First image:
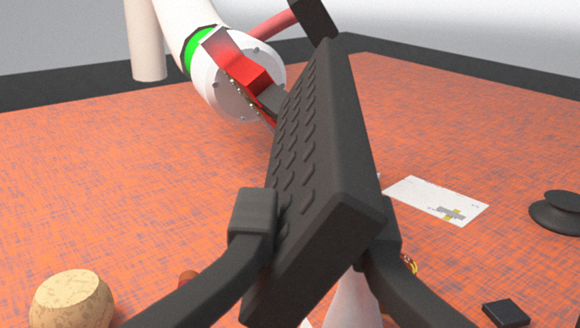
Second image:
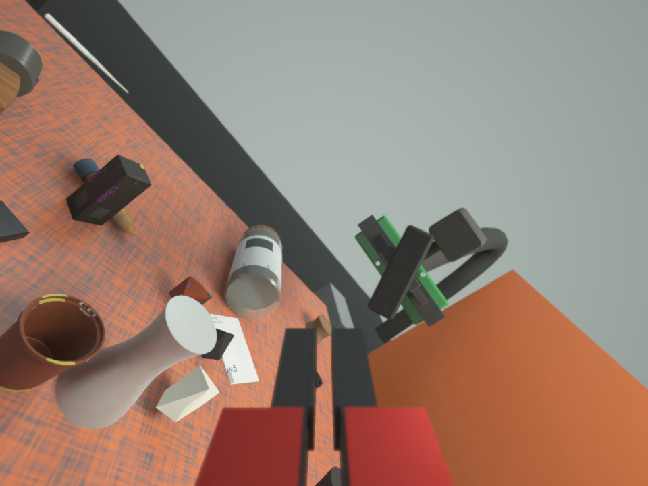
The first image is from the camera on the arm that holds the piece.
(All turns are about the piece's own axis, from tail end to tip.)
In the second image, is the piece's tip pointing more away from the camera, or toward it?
toward

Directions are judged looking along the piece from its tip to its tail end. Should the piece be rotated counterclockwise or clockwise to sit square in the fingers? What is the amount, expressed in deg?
28.7° clockwise
